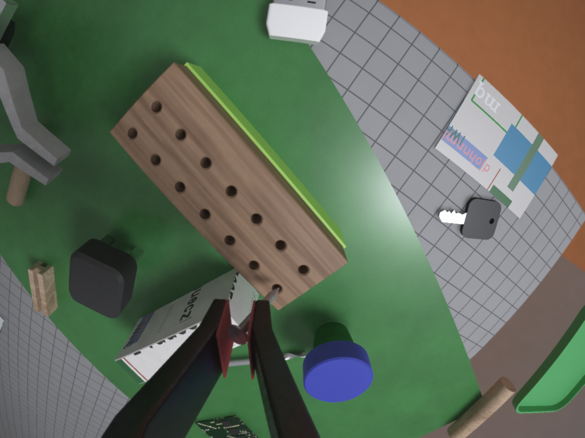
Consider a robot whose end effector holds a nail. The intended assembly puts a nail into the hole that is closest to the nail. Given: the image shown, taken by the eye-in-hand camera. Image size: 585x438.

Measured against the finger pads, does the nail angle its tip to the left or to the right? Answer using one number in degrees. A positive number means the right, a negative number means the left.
25.1
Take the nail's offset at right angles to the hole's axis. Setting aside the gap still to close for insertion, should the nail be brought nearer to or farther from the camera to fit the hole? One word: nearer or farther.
farther
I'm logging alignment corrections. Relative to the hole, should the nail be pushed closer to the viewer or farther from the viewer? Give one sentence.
It should be pushed farther from the viewer.
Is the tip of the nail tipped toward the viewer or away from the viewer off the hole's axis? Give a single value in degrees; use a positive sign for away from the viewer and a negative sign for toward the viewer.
-5.4
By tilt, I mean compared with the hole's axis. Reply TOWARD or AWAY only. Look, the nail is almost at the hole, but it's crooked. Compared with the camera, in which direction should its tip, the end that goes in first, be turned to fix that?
AWAY
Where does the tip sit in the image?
(278, 288)
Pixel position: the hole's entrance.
(276, 289)
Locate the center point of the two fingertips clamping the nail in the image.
(243, 321)
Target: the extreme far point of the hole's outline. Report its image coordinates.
(276, 293)
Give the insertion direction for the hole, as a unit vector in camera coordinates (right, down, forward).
[0.00, -0.35, 0.94]
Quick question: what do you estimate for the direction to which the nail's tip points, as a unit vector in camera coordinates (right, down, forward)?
[0.42, -0.36, 0.83]
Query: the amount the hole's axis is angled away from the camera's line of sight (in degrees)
32.7°
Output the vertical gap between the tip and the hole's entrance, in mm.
4.6 mm
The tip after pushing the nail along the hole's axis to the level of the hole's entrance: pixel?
(279, 283)
